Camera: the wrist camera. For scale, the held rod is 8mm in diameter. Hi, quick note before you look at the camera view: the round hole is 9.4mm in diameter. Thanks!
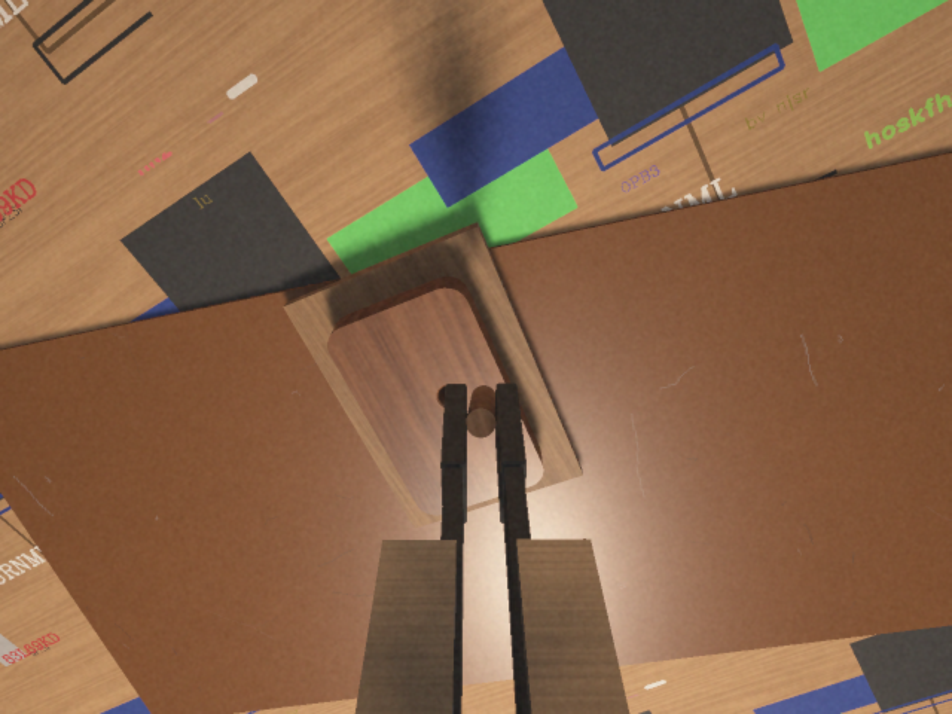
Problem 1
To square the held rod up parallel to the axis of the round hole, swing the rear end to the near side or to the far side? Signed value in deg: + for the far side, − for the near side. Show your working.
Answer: If it were straight, the held rod would be seen about 30° from end-on
It's seen about 11° from end-on
Its rear end leans 30 - 11 = 19° to the near side, so its leading end points to the far side
So: 19
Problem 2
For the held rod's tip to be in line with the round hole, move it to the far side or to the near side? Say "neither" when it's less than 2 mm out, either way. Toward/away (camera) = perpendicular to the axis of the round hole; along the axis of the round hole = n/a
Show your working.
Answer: Leading end at [483, 397], round hole at [450, 396]
Gap along the axis ≈ 23.1 mm
Pushed straight in, it lands at [483, 364]
Its miss has a component of 34.0 px to the near side
Scale that way ≈ 2.45 px/mm
Offset = 34.0 / 2.45 = 13.9 mm
So: Far side
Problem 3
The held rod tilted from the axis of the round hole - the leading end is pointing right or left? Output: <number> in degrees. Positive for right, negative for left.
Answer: 2
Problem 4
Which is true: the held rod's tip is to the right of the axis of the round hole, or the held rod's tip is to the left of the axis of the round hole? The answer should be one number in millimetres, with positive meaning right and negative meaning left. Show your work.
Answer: Leading end at [483, 397], round hole at [450, 396]
Gap along the axis ≈ 23.1 mm
Pushed straight in, it lands at [483, 364]
Its miss has a component of 31.4 px right
Scale that way ≈ 2.8 px/mm
Offset = 31.4 / 2.8 = 11.2 mm
So: 11.2
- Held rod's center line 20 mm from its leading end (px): [482, 411]
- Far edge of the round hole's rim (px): [450, 407]
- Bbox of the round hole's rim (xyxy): [437, 385, 463, 407]
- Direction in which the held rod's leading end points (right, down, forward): [0.05, -0.13, 0.99]
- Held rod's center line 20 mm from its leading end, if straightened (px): [483, 432]
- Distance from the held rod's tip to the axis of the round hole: 17.9 mm
